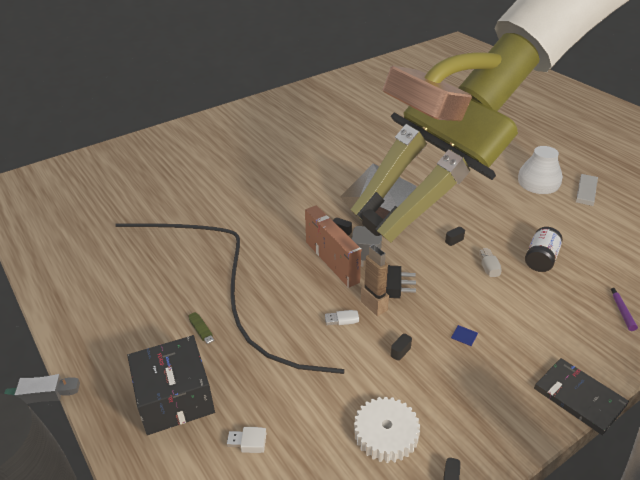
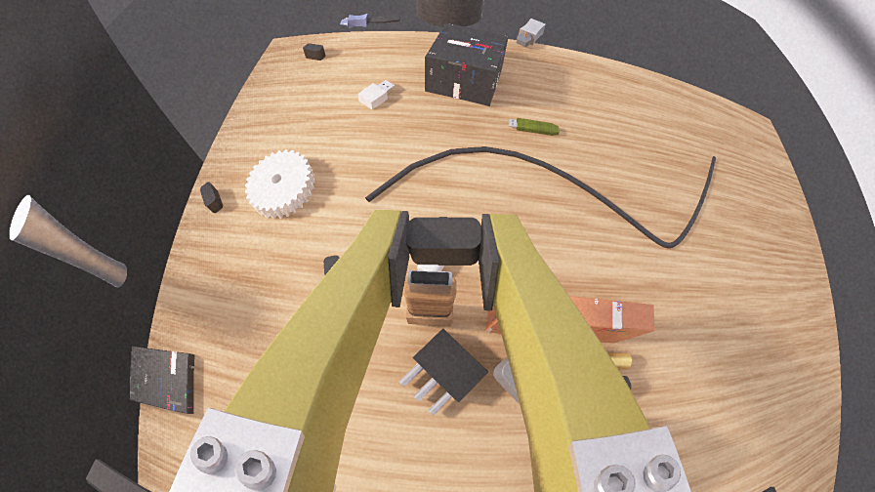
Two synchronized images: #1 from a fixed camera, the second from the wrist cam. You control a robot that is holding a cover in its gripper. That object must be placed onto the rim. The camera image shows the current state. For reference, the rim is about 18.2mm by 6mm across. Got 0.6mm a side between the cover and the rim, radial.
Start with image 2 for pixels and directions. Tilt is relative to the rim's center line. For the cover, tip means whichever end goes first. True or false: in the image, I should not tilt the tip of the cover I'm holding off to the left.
False

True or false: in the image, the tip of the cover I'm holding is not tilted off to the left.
True

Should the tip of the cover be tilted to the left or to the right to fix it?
The tip should be tilted to the left.

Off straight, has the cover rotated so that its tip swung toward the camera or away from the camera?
Toward the camera

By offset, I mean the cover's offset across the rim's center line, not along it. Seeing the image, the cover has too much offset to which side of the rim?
The right

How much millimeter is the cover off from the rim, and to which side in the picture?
5.1 mm to the right

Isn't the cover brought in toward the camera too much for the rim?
No

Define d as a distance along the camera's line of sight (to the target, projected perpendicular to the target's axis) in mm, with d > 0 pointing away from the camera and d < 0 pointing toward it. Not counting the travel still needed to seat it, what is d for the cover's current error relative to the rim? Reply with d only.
2.3
